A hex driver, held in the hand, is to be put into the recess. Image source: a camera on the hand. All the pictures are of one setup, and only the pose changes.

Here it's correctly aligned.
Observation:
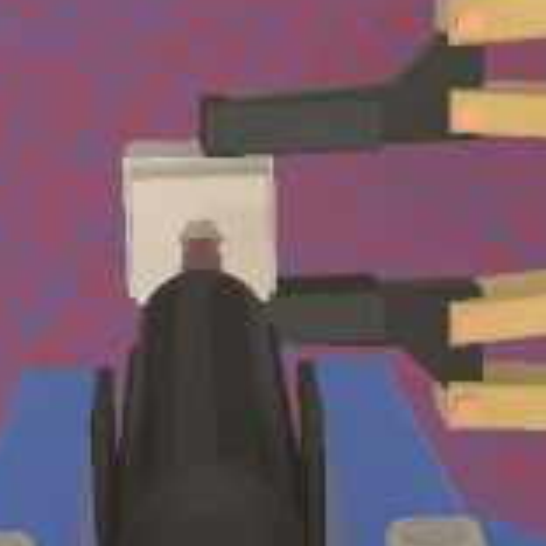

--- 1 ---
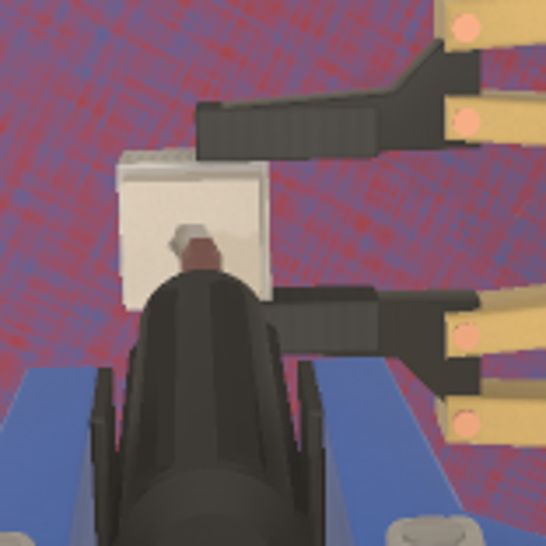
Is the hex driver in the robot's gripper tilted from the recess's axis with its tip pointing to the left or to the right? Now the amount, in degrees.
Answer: 3° left
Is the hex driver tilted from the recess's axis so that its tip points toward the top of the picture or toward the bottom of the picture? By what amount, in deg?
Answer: 2° up
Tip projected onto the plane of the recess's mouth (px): (203, 244)

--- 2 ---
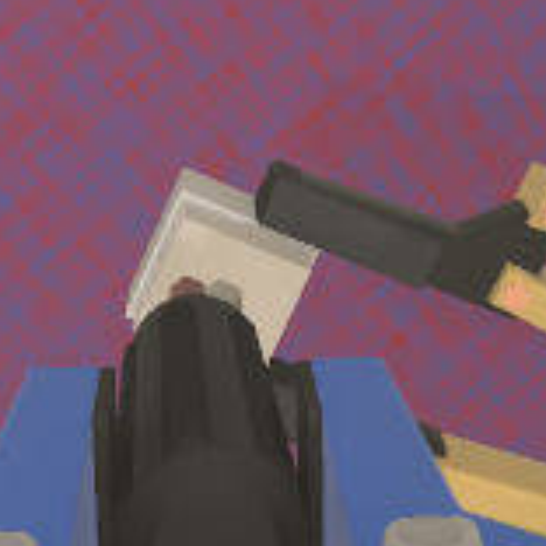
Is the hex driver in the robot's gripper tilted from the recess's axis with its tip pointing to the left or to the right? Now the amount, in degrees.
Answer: 2° left
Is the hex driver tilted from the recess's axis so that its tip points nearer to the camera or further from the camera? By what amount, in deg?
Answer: 8° further
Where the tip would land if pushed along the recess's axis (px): (188, 287)

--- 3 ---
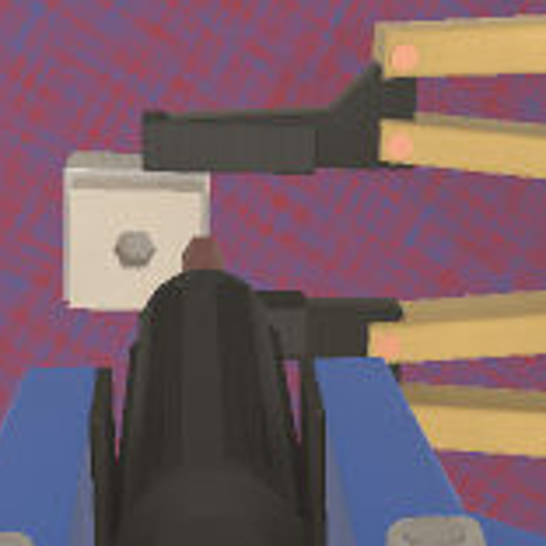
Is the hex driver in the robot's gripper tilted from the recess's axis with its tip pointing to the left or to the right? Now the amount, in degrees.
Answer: 0°
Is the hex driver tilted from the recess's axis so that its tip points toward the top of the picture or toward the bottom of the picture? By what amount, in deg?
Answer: 0°
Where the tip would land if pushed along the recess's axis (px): (201, 223)

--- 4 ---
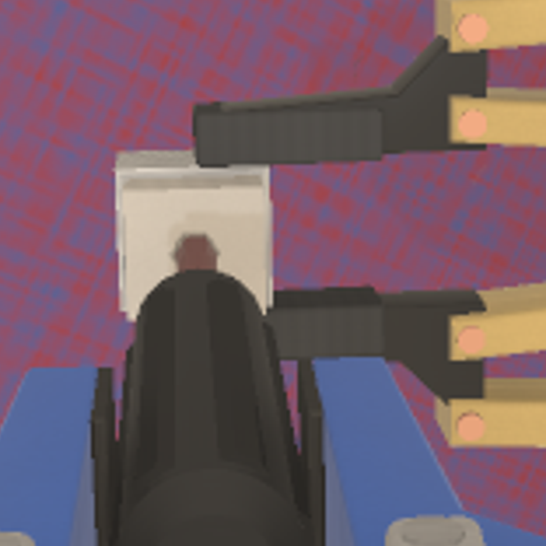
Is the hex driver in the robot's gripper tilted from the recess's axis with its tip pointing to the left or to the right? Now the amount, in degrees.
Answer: 0°
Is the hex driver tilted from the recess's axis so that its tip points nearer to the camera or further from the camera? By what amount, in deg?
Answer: 0°
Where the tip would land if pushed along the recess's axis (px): (195, 252)

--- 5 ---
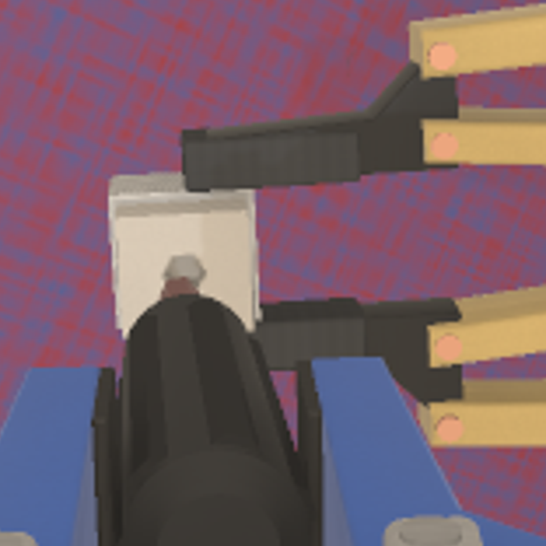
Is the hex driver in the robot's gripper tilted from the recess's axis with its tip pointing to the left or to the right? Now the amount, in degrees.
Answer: 2° left
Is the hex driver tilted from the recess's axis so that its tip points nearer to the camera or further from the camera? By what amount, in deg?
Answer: 6° further
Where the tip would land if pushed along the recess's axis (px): (179, 266)
